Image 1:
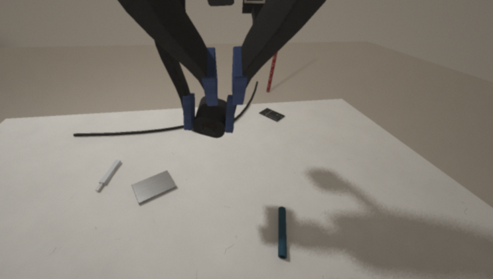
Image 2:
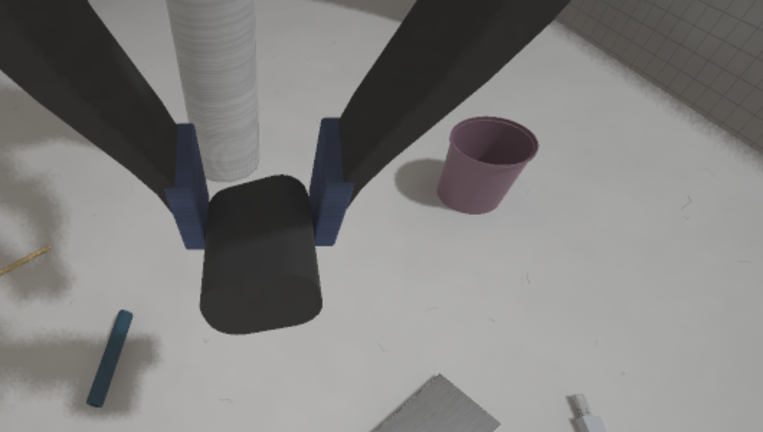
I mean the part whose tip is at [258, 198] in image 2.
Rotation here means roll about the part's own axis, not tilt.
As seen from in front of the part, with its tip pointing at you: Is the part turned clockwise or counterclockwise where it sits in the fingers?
clockwise
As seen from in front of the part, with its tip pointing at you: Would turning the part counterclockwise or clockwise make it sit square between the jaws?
counterclockwise
